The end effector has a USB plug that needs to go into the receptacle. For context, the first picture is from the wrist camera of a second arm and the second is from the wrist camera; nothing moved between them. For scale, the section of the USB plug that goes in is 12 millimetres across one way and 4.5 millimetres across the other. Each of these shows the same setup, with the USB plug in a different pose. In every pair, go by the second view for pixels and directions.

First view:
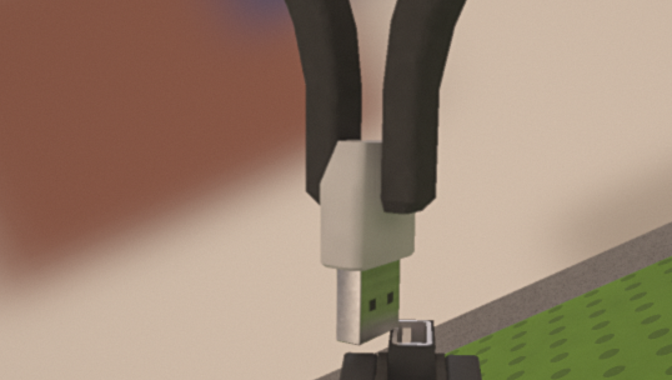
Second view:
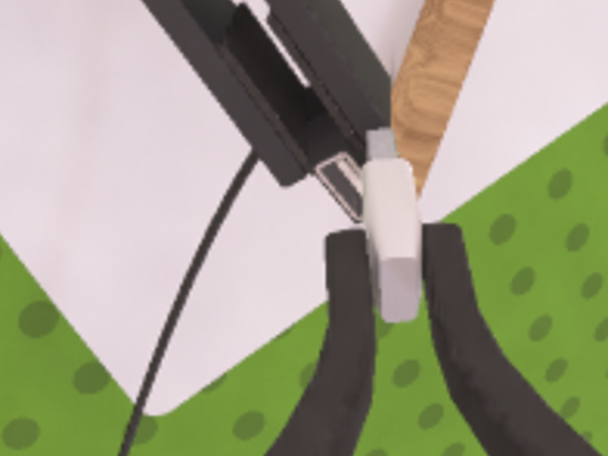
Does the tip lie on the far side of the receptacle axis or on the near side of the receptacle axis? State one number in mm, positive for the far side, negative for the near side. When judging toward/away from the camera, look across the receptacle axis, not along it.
-5.1
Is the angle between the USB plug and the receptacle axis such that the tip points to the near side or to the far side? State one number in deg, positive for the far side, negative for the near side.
0
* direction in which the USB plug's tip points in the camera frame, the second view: [-0.04, -0.72, 0.69]

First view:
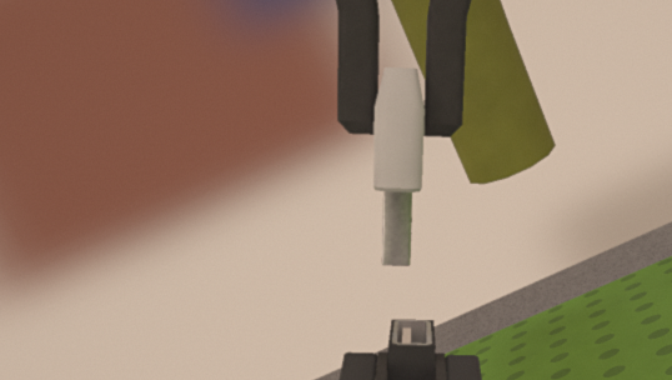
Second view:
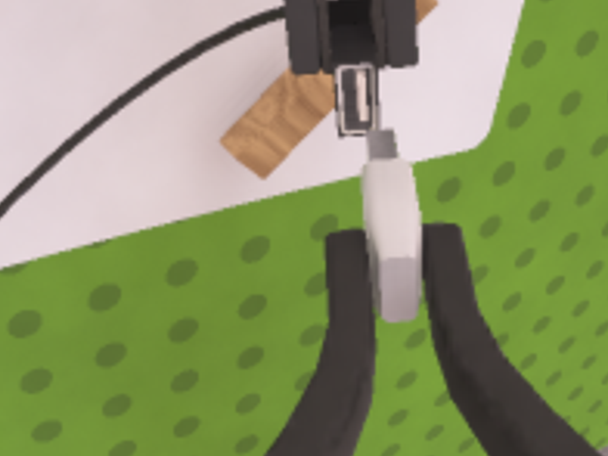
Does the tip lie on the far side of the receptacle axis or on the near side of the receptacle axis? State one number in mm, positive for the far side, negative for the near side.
4.8
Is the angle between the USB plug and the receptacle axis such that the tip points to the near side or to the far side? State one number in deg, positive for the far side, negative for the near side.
0
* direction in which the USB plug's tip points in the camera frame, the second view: [-0.04, -0.72, 0.69]
